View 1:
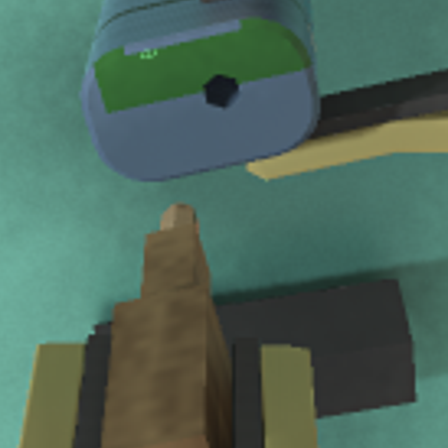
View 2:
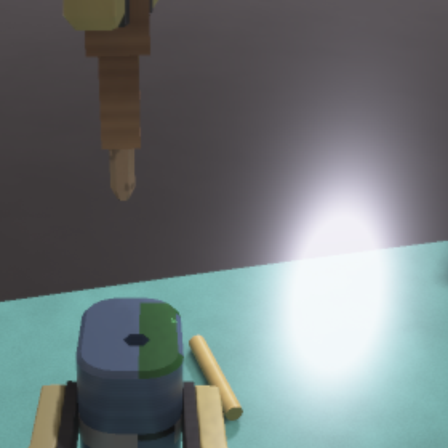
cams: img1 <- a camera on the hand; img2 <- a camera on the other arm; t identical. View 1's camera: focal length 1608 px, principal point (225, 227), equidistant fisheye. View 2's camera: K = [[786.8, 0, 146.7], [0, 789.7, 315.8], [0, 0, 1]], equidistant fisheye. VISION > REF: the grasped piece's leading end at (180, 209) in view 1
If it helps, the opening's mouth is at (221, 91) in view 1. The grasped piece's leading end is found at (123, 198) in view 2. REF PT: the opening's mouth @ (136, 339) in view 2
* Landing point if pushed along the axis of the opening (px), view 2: (124, 327)
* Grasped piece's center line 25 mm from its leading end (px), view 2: (118, 38)
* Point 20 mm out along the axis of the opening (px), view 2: (136, 225)
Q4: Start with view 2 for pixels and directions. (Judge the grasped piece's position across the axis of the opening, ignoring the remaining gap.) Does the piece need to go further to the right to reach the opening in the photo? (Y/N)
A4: Y
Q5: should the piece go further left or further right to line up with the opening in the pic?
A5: further right
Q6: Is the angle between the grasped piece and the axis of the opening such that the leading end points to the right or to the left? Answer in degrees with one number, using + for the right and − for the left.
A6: +1
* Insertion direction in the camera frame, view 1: [0.02, -0.47, 0.88]
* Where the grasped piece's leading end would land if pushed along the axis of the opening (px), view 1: (189, 116)
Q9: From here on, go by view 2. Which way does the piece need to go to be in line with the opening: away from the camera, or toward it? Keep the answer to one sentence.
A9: It needs to go toward the camera.
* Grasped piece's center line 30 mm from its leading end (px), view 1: (172, 381)
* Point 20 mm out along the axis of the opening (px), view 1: (217, 170)
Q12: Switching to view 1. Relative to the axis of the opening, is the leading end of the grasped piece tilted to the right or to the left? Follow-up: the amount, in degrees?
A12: Left, 1°
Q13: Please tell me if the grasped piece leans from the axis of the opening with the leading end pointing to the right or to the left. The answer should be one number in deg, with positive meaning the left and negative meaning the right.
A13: +1
